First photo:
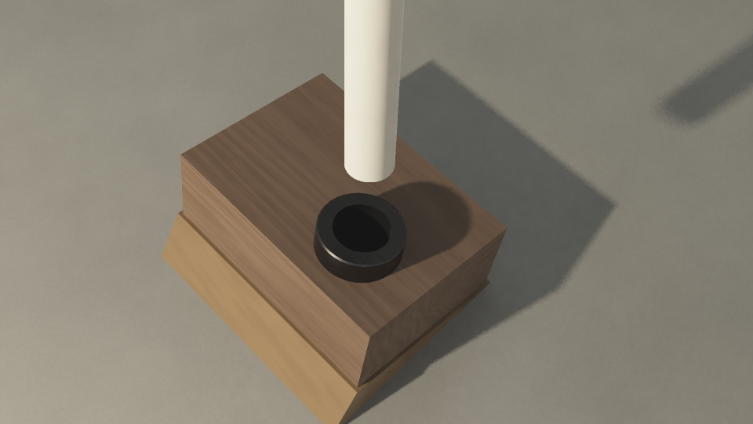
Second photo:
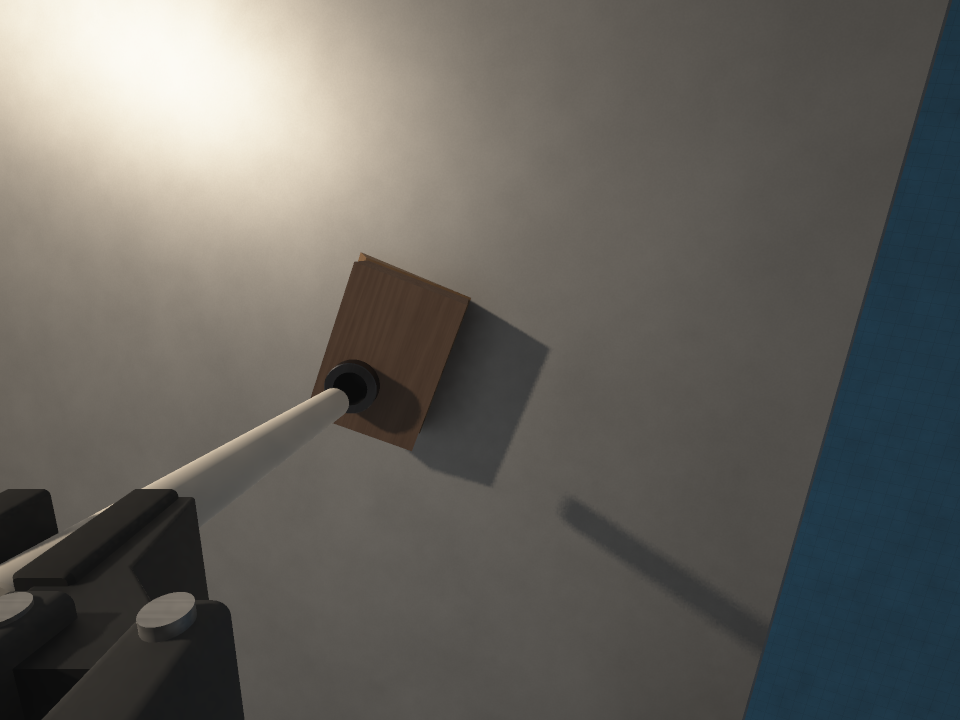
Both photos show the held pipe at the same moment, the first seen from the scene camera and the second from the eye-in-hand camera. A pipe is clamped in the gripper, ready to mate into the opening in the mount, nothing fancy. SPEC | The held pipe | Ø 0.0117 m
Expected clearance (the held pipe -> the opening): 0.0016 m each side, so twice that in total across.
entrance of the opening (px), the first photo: x=362, y=227
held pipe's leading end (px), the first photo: x=369, y=163
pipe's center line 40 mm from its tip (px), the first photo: x=373, y=23
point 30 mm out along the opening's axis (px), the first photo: x=378, y=148
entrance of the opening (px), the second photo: x=350, y=388
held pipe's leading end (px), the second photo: x=333, y=403
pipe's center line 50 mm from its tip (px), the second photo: x=283, y=436
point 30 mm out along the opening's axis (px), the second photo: x=329, y=411
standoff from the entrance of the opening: 24.0 mm
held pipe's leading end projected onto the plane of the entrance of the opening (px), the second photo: x=349, y=386
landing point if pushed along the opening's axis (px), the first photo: x=357, y=226

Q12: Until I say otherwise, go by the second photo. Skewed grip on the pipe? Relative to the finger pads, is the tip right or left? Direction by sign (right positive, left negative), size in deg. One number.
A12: 0

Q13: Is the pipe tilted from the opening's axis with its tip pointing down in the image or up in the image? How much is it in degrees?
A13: down, 7 deg

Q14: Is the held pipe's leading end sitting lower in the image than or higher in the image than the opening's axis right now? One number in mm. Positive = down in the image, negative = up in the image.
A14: -1.3

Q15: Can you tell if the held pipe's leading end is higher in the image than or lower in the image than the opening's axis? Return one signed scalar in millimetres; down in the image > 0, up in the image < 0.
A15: -1.3

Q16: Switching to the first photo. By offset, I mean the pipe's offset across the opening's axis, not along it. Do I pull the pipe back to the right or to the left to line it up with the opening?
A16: right

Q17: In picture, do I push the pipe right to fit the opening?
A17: Yes
